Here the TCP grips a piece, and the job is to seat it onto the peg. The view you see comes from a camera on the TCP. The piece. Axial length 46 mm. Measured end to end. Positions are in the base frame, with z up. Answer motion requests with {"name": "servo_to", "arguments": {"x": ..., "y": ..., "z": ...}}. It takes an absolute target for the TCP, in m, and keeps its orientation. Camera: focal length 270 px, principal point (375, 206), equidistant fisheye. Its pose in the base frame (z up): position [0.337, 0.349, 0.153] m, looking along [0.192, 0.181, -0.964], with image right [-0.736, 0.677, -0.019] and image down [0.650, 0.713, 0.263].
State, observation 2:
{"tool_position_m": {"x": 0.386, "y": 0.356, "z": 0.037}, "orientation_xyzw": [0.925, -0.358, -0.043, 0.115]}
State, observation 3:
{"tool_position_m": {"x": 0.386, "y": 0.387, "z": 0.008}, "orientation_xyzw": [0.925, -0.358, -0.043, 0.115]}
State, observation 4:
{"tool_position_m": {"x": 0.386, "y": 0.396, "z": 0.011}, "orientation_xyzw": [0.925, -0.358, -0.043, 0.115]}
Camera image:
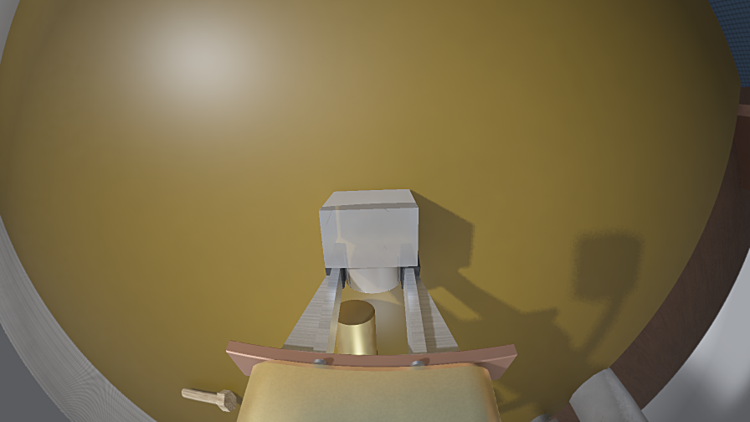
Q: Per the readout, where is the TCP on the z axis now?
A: 0.011 m
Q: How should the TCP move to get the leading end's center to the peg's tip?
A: {"name": "servo_to", "arguments": {"x": 0.411, "y": 0.405, "z": 0.012}}
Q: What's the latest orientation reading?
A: [0.925, -0.358, -0.043, 0.115]
